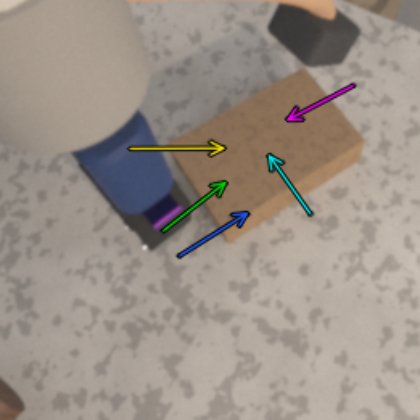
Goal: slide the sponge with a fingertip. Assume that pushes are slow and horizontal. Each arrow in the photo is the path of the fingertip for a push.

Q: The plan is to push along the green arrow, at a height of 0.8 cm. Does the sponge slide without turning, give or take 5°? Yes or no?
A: Yes
